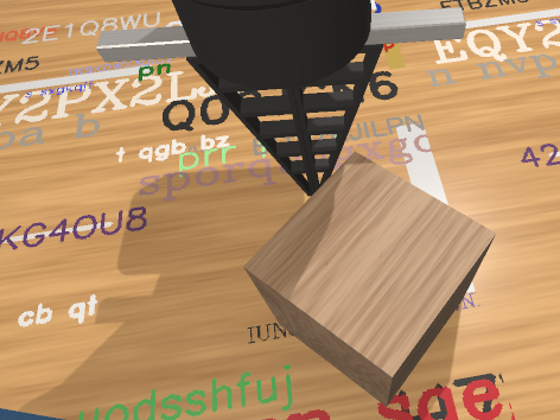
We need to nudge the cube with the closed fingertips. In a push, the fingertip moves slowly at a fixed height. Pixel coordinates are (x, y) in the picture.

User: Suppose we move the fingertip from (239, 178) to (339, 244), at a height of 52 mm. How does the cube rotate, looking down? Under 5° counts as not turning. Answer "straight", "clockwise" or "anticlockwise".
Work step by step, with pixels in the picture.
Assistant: In the picture, it goes mostly right.
The center of mass is at (371, 286). Projected to the push's height, it's at (371, 265).
The push's line passes through the center of mass.
Pushing right, through the center of mass, slides it with almost no turn.
Answer: straight
